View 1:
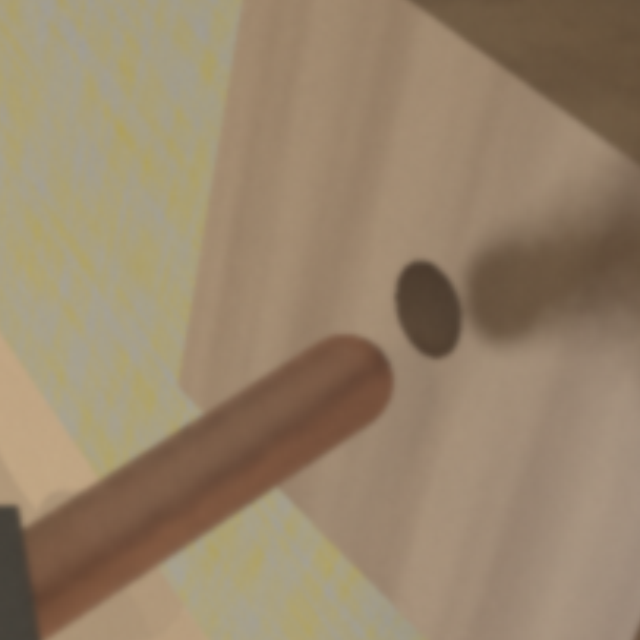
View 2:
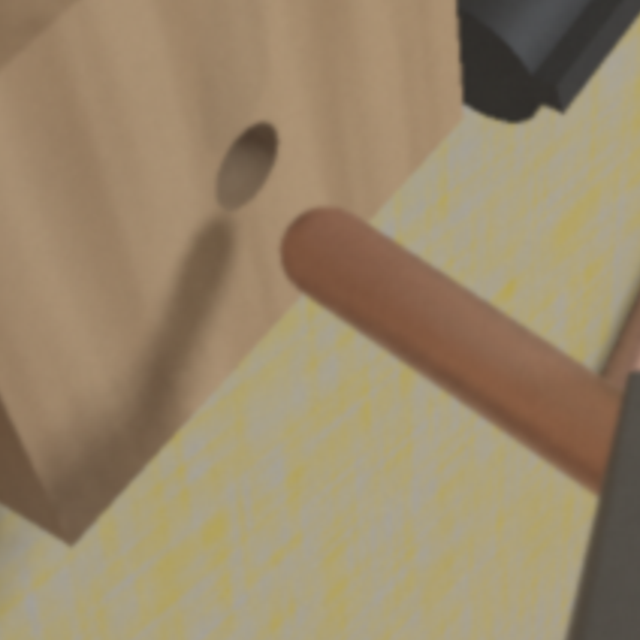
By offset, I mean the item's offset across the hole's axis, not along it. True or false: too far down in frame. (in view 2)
True

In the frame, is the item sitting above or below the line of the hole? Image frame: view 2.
Below

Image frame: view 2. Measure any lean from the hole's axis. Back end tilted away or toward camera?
toward

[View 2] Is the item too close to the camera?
Yes.

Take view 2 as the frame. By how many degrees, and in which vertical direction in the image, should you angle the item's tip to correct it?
4° down
